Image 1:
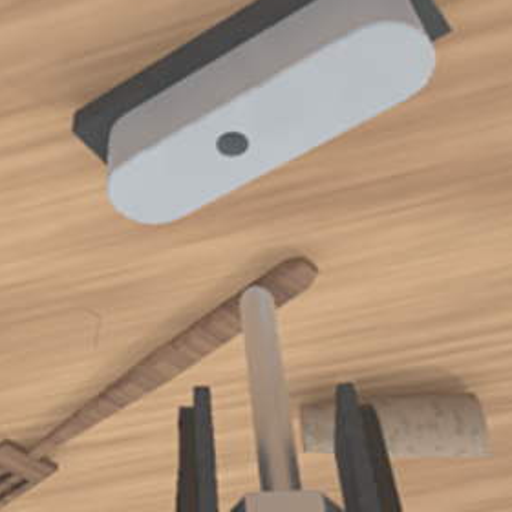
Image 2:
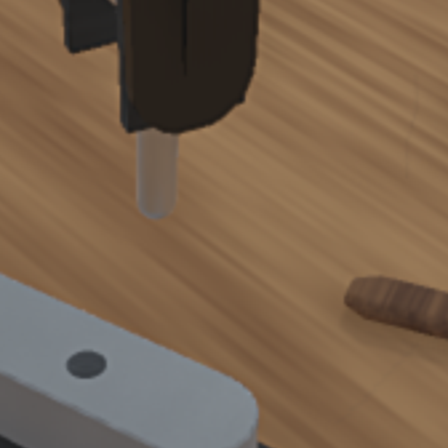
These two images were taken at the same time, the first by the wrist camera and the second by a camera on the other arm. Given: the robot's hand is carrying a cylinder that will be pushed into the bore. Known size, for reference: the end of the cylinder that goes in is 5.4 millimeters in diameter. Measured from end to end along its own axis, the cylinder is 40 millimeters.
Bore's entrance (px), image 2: (86, 364)
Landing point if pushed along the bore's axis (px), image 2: (158, 335)
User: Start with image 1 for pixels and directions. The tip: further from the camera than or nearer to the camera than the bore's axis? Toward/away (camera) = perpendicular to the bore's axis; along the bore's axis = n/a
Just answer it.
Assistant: Further
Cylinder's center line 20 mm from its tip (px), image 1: (270, 409)
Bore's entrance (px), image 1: (232, 144)
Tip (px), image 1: (255, 290)
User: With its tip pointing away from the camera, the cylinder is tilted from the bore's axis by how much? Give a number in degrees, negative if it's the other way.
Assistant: -1
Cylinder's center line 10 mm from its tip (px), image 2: (157, 152)
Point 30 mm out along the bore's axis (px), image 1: (250, 282)
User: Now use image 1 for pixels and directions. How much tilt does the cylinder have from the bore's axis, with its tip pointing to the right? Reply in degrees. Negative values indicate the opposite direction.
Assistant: 0
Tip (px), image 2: (156, 215)
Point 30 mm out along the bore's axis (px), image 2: (74, 193)
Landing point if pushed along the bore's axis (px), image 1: (242, 192)
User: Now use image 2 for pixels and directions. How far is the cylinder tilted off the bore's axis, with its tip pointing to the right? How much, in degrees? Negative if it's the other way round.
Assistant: -1
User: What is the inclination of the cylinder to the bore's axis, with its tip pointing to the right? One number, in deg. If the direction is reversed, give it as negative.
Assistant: -1
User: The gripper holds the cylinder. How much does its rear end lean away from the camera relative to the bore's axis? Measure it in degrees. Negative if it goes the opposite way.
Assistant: 0
